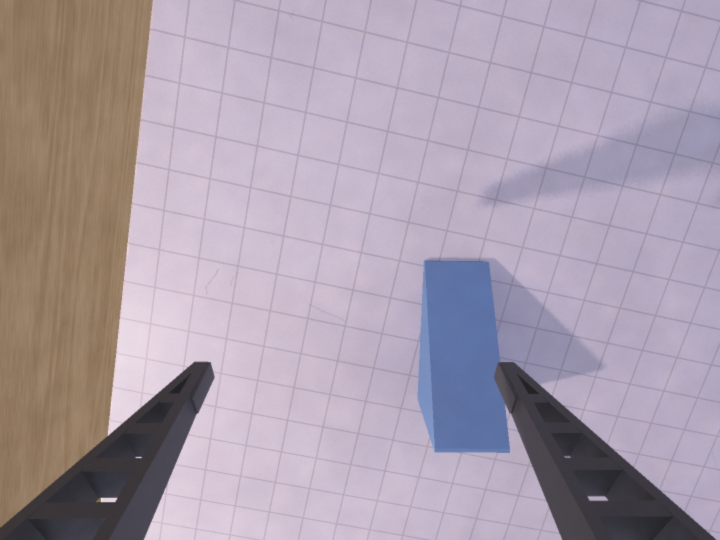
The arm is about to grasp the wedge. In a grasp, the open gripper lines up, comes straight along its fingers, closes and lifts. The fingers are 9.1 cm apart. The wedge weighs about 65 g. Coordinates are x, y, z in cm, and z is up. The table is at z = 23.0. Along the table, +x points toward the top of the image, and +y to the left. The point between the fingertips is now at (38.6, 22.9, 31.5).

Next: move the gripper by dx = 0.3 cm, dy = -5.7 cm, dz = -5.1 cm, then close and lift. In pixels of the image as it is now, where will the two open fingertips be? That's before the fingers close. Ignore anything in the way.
(380, 311) and (574, 312)

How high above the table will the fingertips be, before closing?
3.3 cm

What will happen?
The fingers miss it, and close on air.
